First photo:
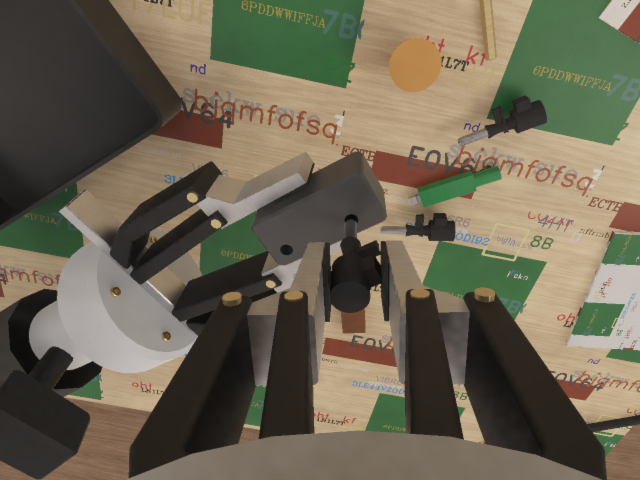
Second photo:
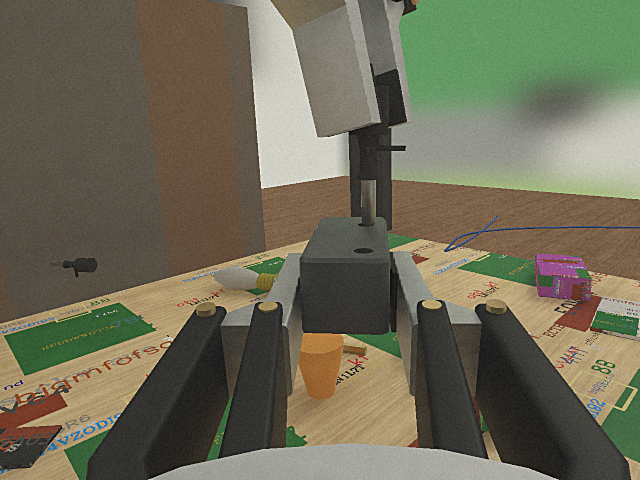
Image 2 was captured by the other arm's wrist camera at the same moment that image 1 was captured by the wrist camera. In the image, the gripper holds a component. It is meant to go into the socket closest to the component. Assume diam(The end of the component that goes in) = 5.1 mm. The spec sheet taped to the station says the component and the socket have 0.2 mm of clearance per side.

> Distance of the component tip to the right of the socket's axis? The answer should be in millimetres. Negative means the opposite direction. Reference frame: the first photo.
0
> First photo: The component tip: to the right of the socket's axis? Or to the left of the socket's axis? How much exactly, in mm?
0 mm
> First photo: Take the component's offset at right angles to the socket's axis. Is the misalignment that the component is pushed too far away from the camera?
Yes
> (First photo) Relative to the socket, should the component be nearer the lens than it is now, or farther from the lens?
Nearer
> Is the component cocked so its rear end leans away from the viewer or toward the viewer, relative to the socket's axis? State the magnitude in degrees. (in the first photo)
0°
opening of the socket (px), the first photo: (351, 220)
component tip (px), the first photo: (350, 223)
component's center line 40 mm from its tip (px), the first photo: (350, 286)
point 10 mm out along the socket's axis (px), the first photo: (351, 233)
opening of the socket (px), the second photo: (365, 224)
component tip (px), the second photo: (368, 224)
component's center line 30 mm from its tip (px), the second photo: (368, 136)
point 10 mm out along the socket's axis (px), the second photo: (365, 196)
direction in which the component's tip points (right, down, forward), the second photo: [0.02, 0.97, 0.24]
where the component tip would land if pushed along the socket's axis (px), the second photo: (368, 225)
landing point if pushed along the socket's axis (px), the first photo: (350, 222)
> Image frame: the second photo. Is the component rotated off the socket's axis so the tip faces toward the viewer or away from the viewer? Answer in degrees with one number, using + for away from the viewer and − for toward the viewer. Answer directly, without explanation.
0
